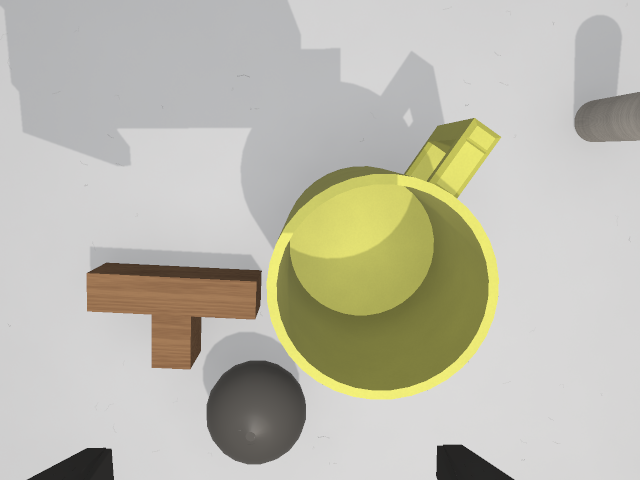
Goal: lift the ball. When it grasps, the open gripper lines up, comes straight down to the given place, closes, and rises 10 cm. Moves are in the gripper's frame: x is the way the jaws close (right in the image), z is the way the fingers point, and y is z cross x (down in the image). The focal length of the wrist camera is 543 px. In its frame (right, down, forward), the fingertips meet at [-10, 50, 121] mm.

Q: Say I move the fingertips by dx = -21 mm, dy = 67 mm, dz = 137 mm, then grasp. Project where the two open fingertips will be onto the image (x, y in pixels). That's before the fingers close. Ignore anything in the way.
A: [183, 431] and [329, 430]

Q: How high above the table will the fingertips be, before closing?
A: 29 mm

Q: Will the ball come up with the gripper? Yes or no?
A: Yes

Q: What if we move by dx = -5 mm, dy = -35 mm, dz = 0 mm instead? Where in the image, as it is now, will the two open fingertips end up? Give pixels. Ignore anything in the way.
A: [78, 311] and [417, 309]

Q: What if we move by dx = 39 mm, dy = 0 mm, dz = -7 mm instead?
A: [288, 479] and [628, 476]

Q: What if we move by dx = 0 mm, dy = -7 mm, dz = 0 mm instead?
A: [111, 433] and [437, 430]
